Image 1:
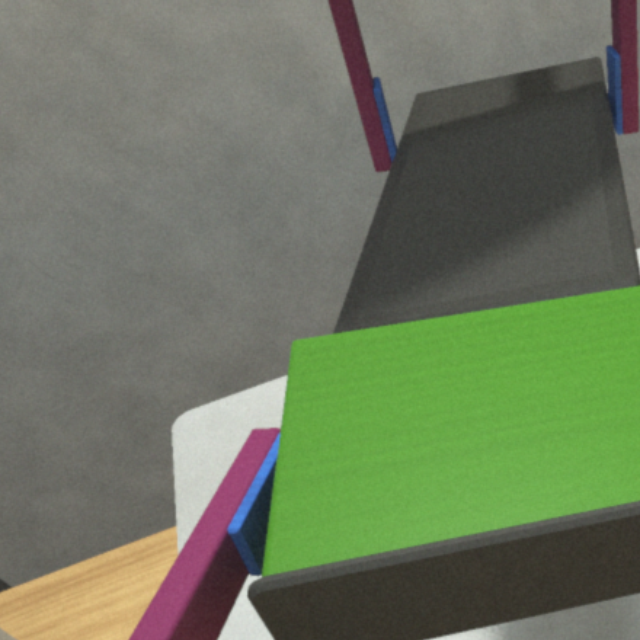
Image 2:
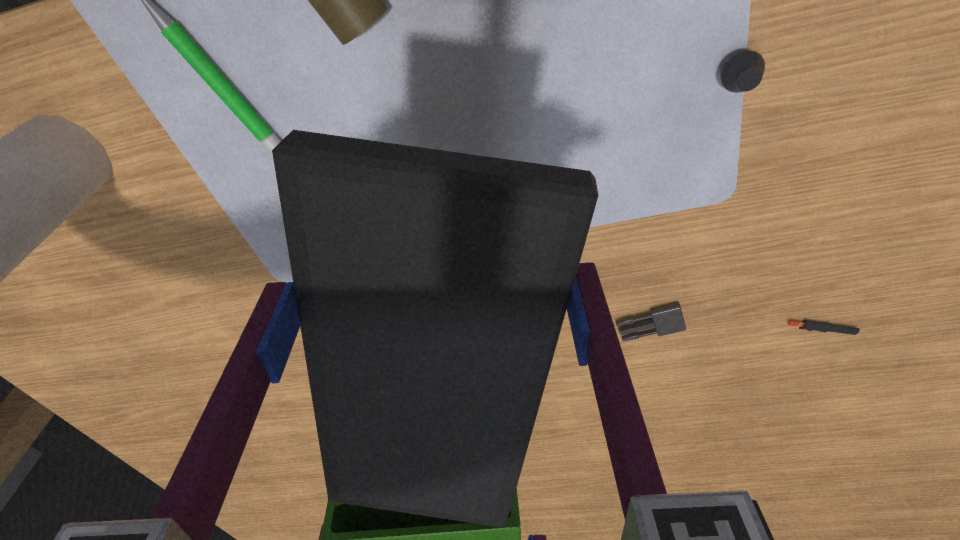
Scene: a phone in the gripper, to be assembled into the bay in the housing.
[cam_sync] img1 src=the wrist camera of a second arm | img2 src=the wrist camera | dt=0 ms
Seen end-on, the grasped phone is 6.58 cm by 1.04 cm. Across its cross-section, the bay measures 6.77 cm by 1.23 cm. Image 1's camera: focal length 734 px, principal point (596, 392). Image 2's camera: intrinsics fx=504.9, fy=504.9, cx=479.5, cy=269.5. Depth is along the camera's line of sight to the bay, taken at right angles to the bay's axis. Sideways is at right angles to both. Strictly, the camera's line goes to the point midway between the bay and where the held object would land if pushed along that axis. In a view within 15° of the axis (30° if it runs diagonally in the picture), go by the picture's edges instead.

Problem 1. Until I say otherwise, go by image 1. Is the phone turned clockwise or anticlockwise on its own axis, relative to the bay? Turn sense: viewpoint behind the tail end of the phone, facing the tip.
clockwise

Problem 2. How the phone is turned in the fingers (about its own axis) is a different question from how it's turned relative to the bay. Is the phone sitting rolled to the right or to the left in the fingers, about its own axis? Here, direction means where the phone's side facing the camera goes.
left

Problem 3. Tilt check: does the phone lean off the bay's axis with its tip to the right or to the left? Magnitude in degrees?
9.8 degrees left

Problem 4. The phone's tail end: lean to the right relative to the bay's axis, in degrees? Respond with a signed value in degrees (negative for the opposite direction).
9.8
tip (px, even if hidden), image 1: (489, 329)
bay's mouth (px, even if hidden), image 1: (492, 346)
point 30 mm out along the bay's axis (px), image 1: (477, 268)
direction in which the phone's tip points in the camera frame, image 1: [0.06, 0.67, -0.74]
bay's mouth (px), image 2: (421, 510)
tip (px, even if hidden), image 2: (418, 502)
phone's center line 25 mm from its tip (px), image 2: (420, 465)
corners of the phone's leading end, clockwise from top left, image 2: (338, 480), (503, 505), (502, 525), (332, 499)
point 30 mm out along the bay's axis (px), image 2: (408, 467)
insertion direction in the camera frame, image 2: [0.07, 0.78, 0.62]
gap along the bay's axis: 5.8 mm
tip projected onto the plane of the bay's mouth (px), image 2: (421, 510)
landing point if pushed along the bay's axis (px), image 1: (492, 346)
